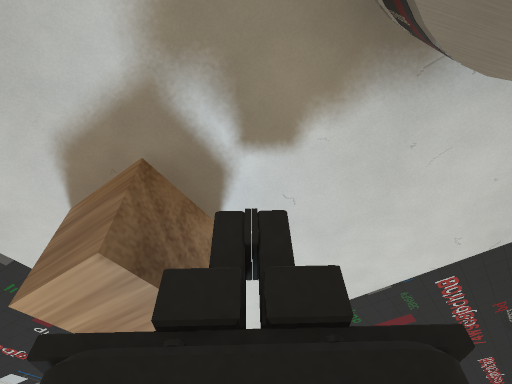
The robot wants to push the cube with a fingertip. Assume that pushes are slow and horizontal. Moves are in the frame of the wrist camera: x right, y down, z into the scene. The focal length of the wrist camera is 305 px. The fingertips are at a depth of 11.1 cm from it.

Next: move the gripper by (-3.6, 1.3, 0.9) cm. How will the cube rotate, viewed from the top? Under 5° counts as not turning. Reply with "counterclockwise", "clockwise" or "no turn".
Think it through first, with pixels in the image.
The push goes from (251, 227) to (159, 256).
In the image, it goes mostly left.
The center of mass is at (132, 258). Projected to the push's height, it's at (127, 270).
The push's line passes through the center of mass.
Pushing left, through the center of mass, slides it with almost no turn.
Answer: no turn

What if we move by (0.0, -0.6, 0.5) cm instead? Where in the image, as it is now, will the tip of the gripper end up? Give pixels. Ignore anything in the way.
(251, 209)

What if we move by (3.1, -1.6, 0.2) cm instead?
(334, 184)

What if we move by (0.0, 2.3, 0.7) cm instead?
(251, 283)

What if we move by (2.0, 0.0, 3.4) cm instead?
(294, 219)

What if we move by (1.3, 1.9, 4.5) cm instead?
(278, 254)

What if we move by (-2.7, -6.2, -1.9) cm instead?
(160, 30)

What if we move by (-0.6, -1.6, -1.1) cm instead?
(234, 182)
